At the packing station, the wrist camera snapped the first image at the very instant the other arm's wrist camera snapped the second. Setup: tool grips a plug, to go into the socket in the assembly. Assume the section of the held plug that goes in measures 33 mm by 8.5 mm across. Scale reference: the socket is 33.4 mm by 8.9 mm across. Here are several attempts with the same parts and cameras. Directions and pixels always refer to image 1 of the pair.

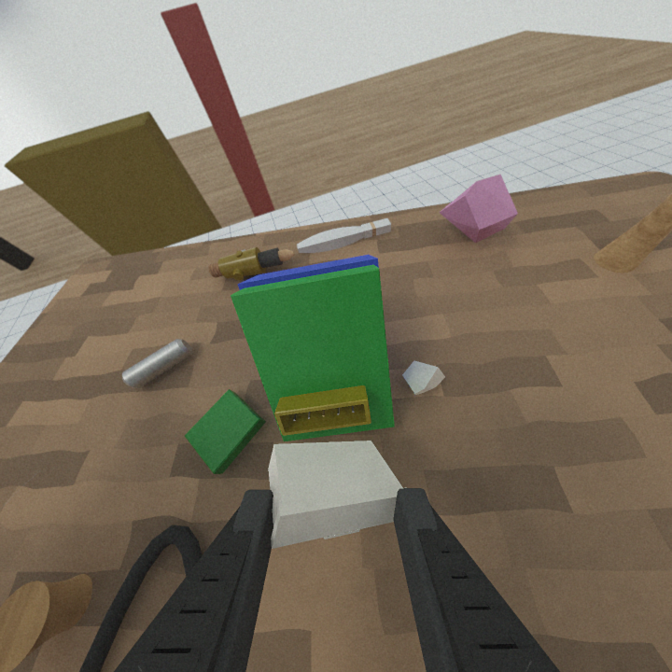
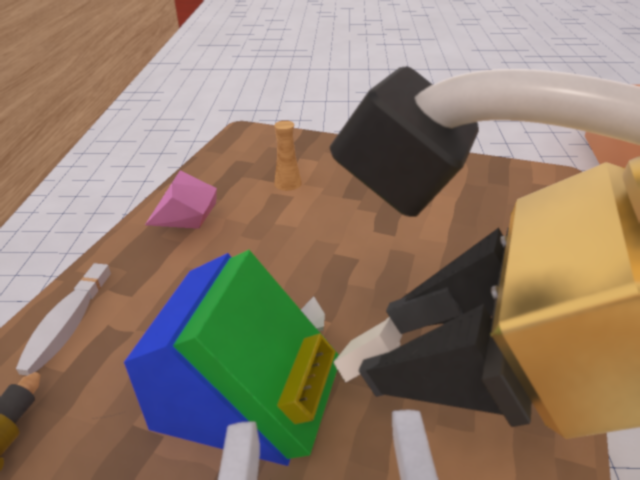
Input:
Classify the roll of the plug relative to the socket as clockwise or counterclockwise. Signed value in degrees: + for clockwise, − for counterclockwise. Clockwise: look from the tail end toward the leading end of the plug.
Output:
27
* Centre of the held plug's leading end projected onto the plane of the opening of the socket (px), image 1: (325, 414)
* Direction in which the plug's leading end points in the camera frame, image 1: [-0.34, -0.30, 0.89]
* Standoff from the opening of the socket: 17 mm

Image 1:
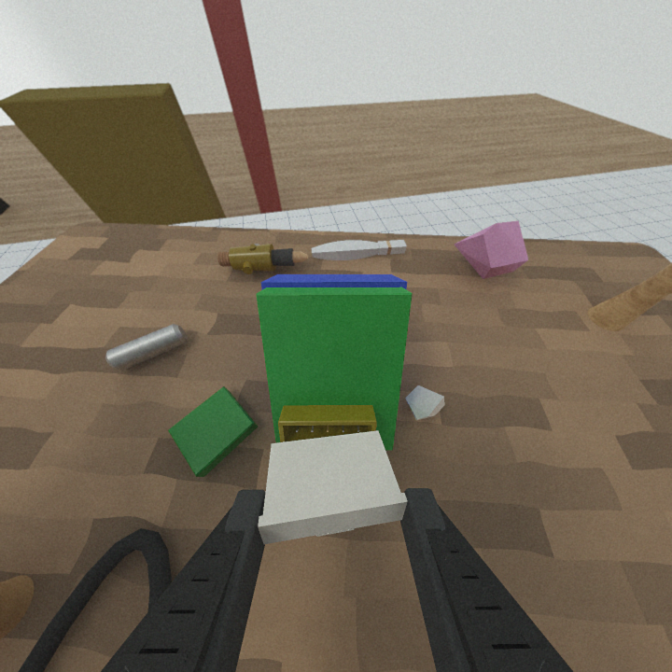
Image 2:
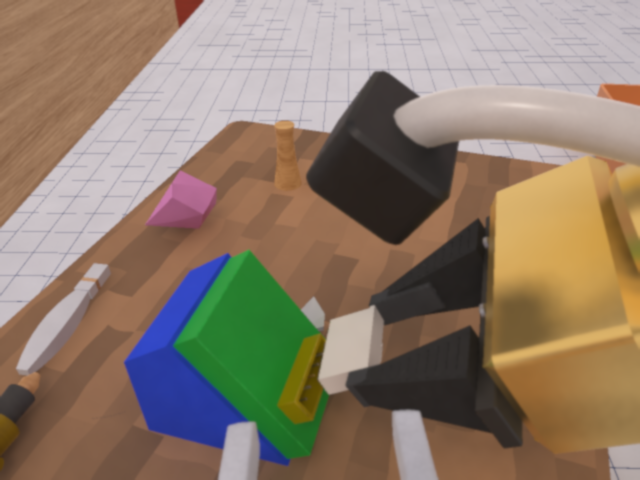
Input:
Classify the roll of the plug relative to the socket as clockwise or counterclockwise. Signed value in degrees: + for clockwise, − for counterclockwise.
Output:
0
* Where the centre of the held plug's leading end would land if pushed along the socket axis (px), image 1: (327, 417)
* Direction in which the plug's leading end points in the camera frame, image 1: [-0.14, -0.48, 0.87]
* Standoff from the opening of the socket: 12 mm

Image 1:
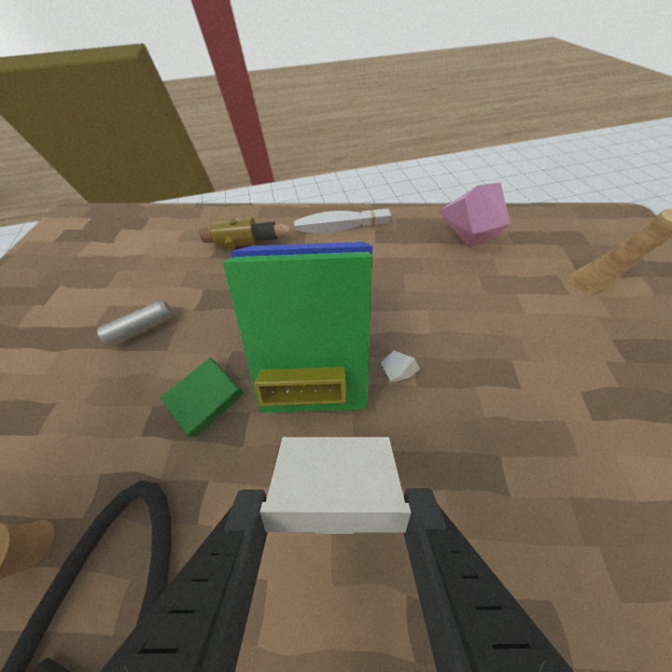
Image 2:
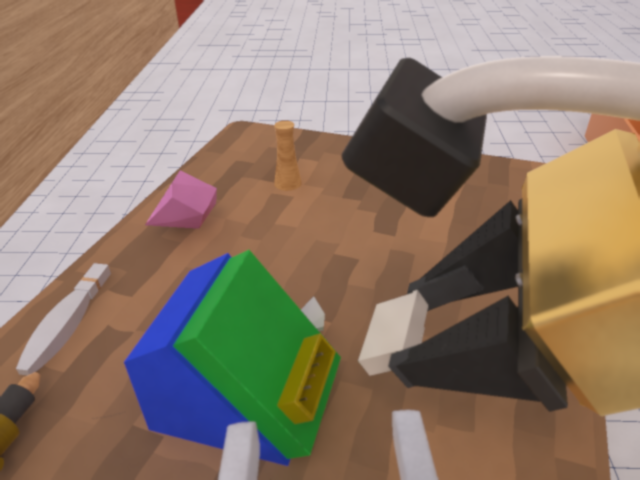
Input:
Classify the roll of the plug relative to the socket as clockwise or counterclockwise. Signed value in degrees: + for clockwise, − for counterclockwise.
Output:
2
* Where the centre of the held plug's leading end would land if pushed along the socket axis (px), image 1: (335, 394)
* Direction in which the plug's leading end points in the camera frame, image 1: [0.00, -0.45, 0.89]
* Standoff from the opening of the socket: 24 mm
